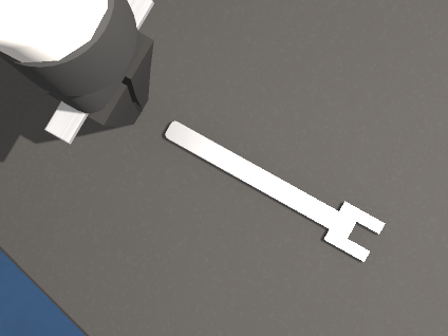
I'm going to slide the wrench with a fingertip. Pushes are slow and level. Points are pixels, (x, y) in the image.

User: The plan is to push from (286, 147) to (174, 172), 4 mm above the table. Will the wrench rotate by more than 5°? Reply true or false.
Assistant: true
